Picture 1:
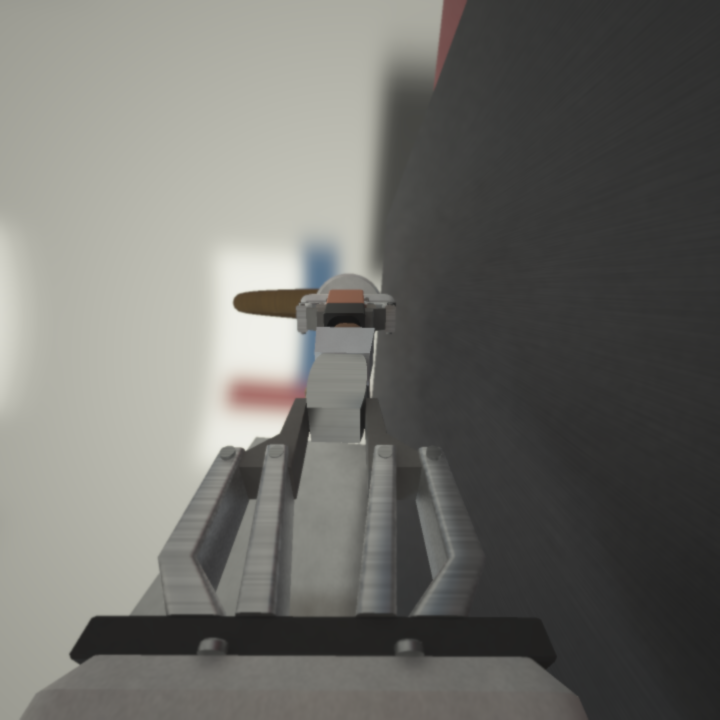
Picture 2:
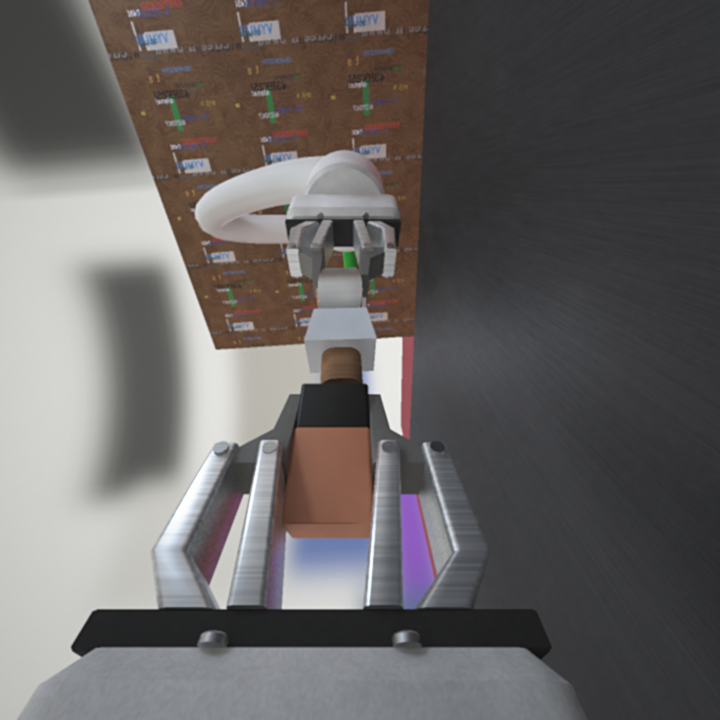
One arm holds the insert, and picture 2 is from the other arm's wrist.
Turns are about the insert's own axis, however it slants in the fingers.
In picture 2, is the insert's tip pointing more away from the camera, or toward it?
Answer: toward
